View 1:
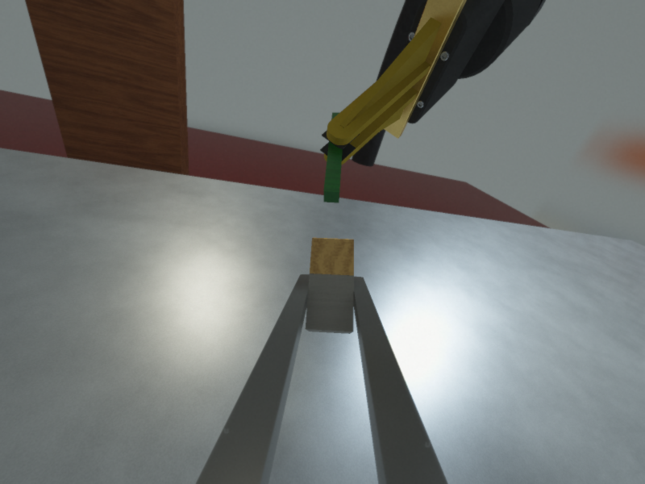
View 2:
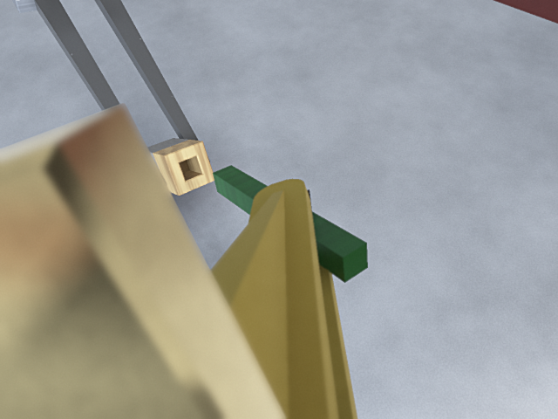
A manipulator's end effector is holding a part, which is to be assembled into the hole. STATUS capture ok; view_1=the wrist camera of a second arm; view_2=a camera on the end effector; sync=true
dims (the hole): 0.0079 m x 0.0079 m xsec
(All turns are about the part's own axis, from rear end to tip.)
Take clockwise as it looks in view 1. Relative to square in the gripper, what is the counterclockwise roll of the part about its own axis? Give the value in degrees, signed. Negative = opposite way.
6
